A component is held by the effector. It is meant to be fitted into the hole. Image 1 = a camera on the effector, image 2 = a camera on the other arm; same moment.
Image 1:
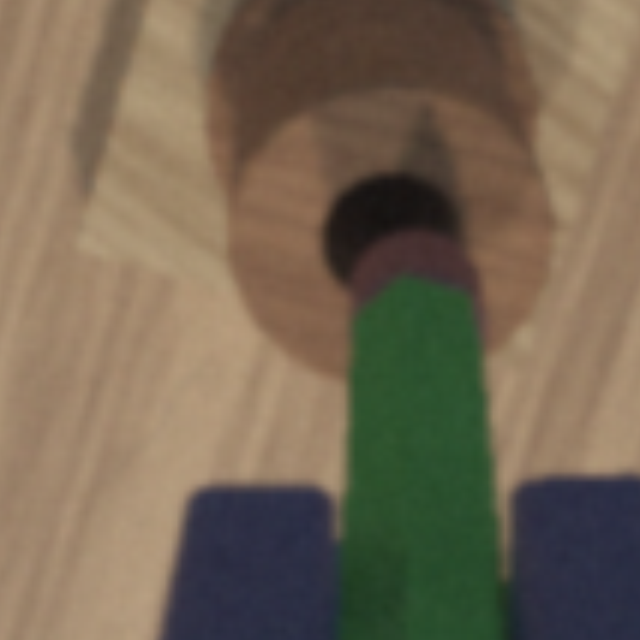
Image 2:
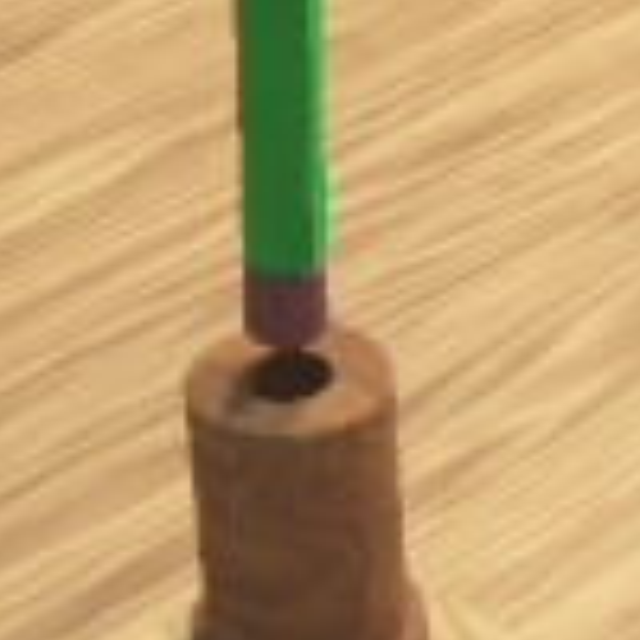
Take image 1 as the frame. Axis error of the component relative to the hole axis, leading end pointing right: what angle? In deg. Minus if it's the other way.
3
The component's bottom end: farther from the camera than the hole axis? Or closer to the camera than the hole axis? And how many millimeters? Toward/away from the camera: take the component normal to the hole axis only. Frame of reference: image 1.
farther, 2.6 mm
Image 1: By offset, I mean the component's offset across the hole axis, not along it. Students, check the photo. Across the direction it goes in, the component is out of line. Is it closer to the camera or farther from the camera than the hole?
Farther
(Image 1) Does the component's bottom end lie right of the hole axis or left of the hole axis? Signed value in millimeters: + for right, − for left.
1.0
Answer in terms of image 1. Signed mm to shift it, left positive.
1.0 mm
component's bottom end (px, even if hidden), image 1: (416, 289)
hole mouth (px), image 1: (391, 239)
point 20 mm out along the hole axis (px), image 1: (407, 337)
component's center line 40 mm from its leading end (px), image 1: (423, 532)
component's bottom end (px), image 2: (286, 332)
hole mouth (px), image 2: (288, 375)
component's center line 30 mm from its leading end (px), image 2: (280, 80)
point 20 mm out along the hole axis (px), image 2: (275, 209)
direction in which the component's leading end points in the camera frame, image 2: [-0.05, 0.87, 0.50]
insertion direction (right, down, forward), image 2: [0.00, 0.87, 0.48]
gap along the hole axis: 3.4 mm
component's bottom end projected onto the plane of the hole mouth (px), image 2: (288, 360)
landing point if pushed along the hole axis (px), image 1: (413, 273)
